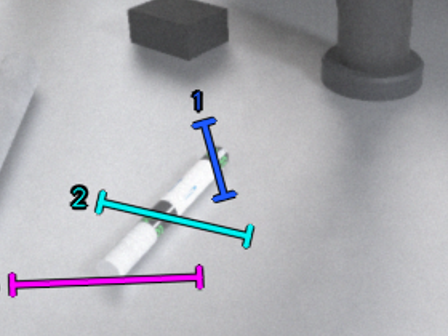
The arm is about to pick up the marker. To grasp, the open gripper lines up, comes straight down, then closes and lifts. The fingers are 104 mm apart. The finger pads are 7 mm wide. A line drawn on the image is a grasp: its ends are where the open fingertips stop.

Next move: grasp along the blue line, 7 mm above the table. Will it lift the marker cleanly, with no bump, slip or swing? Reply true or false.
false
